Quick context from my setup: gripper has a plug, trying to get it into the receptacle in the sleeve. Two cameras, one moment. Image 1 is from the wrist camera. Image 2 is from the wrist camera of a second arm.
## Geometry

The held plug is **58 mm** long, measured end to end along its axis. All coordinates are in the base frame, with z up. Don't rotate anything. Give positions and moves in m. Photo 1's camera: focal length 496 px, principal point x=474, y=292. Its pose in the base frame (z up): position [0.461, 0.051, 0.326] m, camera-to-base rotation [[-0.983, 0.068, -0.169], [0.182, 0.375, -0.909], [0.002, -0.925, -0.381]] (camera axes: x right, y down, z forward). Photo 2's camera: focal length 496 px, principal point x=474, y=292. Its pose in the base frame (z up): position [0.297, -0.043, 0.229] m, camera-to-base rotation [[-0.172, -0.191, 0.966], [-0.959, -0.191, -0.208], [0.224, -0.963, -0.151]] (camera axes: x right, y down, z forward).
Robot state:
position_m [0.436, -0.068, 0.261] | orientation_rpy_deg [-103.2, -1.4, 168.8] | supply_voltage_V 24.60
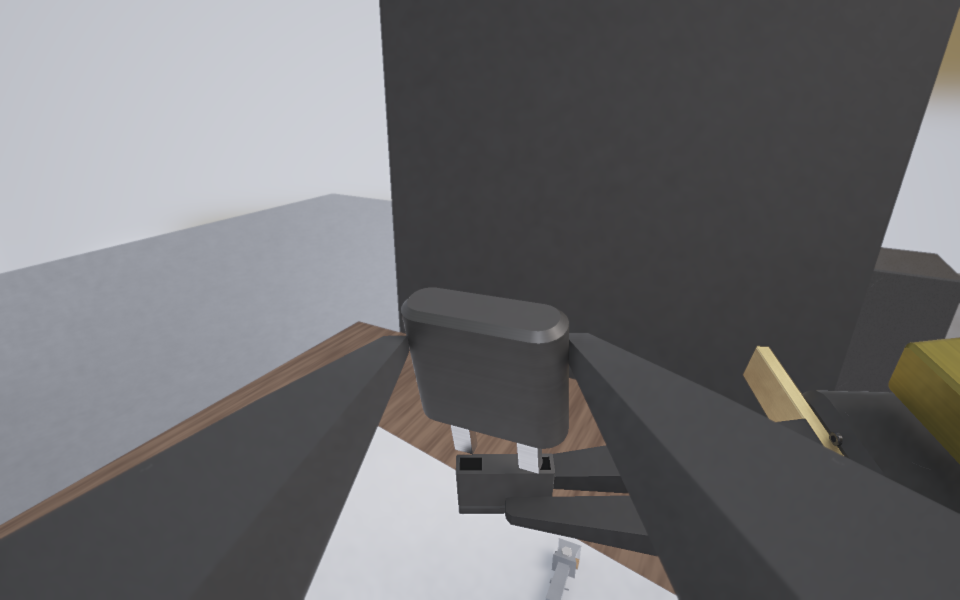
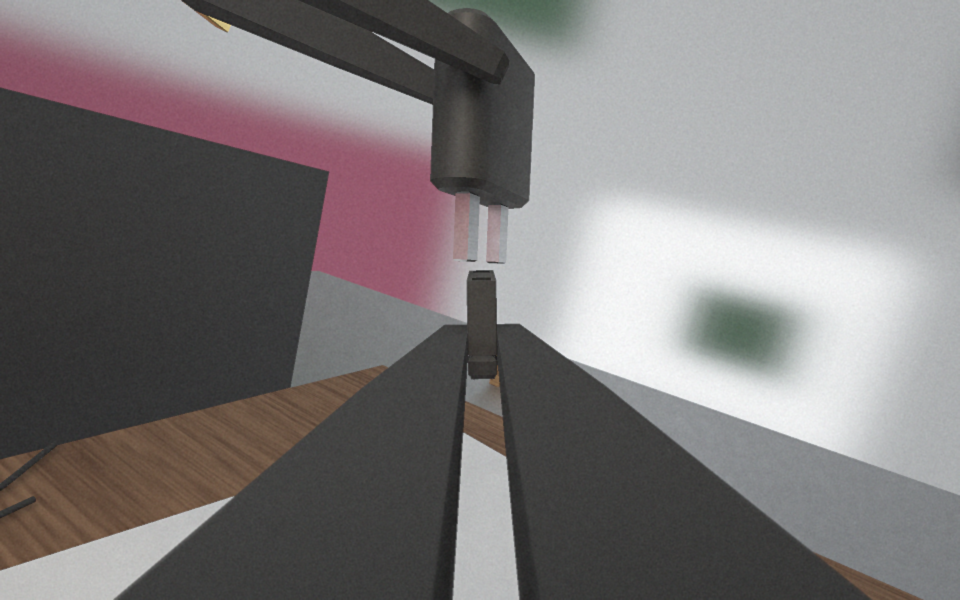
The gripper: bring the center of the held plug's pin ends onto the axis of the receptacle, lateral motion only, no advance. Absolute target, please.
[0.434, -0.067, 0.261]
